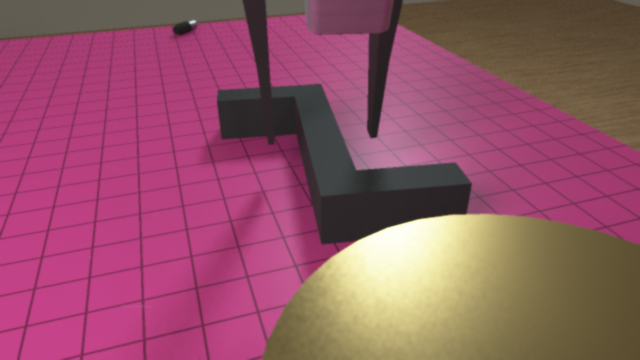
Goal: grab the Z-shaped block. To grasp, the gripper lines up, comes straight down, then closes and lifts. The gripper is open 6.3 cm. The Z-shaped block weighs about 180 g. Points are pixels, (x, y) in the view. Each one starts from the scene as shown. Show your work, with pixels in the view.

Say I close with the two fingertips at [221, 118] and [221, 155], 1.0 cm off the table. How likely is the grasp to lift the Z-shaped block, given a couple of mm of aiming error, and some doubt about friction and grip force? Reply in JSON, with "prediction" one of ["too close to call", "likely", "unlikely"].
Way in: a finger hits the Z-shaped block at [217, 92].
Answer: {"prediction": "unlikely"}

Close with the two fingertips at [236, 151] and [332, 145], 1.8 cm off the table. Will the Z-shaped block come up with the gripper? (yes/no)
Way in: a finger hits the Z-shaped block at [331, 123].
Answer: no
